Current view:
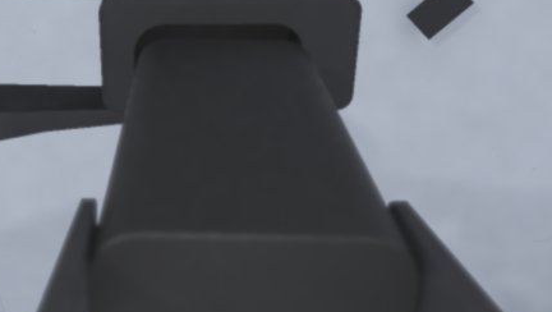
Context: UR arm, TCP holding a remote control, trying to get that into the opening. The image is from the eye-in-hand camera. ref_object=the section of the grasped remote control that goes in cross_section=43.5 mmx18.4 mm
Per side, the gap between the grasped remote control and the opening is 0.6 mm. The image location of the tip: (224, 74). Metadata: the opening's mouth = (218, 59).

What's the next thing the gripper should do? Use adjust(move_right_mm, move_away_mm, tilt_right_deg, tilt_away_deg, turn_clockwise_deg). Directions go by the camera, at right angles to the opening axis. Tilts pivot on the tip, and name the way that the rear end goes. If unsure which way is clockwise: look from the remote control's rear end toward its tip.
adjust(-0.5, -0.4, 2, 1, -1)

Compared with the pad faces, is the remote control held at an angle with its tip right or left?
Right

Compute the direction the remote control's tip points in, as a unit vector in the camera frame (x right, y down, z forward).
[0.02, -0.36, 0.93]

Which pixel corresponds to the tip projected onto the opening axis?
(222, 73)

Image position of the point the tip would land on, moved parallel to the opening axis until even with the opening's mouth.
(220, 60)

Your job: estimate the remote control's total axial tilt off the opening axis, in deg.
3 degrees
